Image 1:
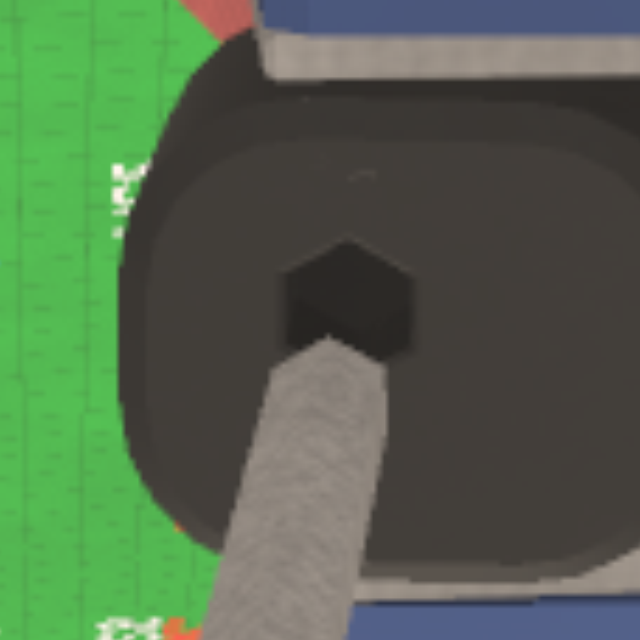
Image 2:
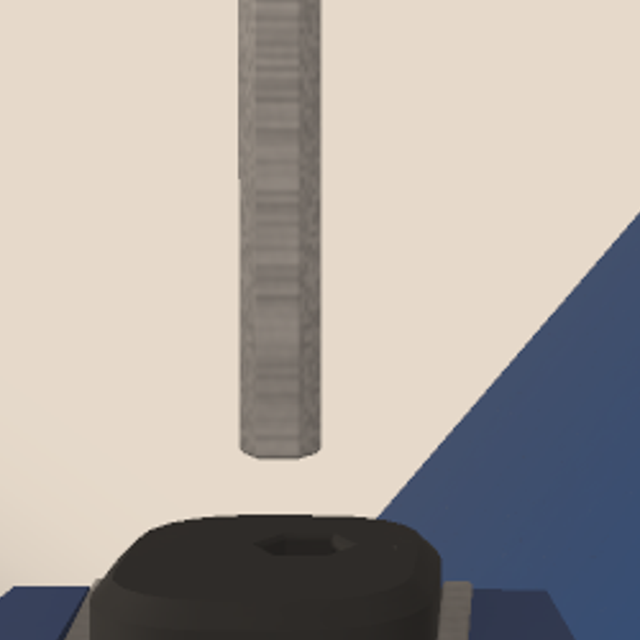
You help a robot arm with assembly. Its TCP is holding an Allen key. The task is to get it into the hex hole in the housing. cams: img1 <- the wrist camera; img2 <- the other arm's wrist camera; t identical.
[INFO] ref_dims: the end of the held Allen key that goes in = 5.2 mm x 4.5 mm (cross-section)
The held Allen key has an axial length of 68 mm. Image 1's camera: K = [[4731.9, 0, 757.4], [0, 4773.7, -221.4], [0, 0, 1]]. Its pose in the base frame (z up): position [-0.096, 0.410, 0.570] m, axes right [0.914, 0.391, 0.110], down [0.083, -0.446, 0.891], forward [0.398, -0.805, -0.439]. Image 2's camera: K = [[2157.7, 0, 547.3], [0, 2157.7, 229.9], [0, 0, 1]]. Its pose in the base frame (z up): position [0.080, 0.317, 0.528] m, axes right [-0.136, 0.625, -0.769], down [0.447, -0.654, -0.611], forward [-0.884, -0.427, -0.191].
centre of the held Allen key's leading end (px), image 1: (330,396)
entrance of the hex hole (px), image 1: (347,311)
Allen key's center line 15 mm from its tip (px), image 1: (298,532)
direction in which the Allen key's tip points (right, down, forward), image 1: [-0.01, -0.21, 0.98]
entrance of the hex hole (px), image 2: (304,544)
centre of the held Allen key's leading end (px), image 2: (280,453)
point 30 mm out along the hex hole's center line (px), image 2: (304,78)
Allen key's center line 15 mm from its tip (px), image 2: (279,221)
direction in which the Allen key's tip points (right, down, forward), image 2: [-0.01, 1.00, 0.09]
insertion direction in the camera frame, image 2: [-0.01, 1.00, 0.09]
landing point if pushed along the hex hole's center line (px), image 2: (280,543)
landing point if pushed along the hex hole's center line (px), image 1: (342,348)
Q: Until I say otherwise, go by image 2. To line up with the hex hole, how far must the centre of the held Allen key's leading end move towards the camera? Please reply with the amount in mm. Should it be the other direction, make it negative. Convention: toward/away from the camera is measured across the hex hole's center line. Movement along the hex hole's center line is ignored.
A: 0.4
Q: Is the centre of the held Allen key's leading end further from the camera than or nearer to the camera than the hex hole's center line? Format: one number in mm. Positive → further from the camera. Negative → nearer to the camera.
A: 0.4
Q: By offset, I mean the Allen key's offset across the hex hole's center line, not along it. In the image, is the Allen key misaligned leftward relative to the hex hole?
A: Yes
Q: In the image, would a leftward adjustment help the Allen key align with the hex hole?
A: No
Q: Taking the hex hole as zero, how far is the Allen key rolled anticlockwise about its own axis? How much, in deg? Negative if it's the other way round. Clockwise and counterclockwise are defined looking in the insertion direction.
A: 2.4
